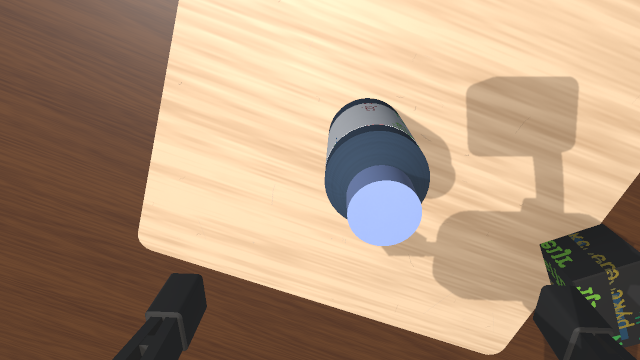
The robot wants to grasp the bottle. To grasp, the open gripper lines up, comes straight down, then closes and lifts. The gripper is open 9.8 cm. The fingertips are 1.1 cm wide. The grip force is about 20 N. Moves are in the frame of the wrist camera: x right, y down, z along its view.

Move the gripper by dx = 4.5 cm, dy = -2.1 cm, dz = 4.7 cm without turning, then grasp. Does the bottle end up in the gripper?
No.

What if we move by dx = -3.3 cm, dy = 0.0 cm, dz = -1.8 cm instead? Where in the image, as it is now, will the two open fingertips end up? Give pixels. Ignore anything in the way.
(54, 313) and (445, 327)

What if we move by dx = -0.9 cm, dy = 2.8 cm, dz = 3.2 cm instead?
(208, 337) and (462, 347)
